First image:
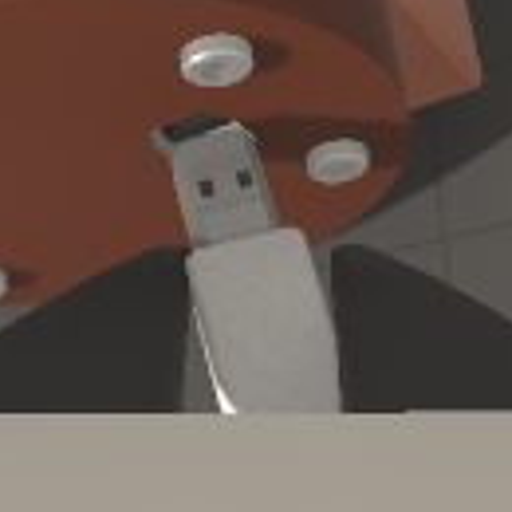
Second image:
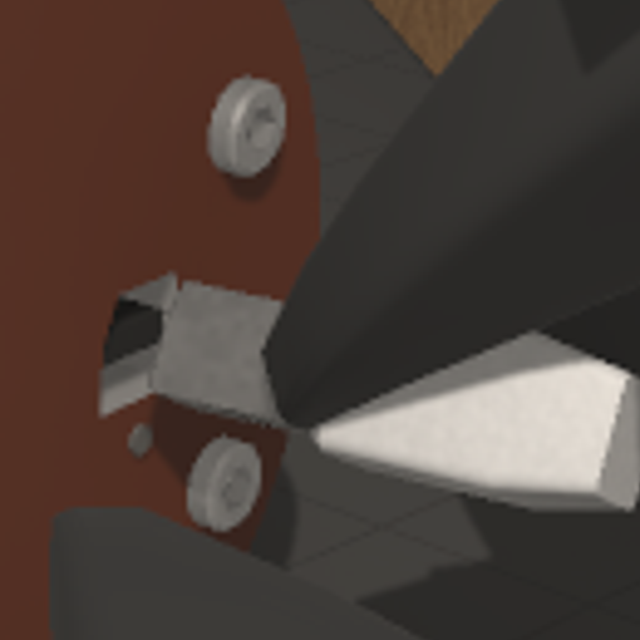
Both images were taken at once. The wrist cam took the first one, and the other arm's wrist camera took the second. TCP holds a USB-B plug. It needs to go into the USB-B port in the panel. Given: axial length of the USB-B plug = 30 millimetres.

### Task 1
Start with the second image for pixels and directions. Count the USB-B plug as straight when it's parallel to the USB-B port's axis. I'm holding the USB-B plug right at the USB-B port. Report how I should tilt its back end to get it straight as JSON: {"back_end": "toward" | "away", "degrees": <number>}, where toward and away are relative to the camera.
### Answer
{"back_end": "toward", "degrees": 8}
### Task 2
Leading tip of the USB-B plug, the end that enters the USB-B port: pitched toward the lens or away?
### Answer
Toward the lens
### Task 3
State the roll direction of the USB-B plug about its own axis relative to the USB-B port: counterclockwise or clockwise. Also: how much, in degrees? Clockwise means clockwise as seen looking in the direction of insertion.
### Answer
clockwise, 28 deg
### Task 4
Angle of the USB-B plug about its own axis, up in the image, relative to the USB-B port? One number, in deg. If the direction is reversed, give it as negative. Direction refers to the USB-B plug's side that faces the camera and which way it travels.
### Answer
28
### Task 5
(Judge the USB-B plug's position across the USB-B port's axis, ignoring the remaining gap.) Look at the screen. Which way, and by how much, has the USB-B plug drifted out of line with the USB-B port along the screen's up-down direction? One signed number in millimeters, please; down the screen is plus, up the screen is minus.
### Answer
-0.6 mm
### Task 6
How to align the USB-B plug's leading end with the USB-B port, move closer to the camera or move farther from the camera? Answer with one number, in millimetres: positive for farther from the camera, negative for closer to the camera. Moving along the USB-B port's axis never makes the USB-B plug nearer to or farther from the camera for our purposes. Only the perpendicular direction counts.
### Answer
-1.2
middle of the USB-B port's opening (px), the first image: (198, 137)
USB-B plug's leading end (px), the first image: (212, 152)
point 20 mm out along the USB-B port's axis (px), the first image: (220, 332)
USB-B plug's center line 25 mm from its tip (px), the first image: (282, 390)
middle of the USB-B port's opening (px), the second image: (143, 341)
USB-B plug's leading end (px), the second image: (183, 343)
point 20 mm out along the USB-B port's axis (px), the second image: (409, 423)
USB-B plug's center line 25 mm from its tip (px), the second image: (554, 426)
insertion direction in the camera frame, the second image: [-0.74, -0.29, 0.60]
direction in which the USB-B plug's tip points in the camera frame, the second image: [-0.84, -0.23, 0.49]
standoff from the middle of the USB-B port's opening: 2.2 mm
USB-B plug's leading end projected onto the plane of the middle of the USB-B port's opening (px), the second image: (156, 335)
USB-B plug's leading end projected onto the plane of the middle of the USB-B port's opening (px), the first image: (209, 132)
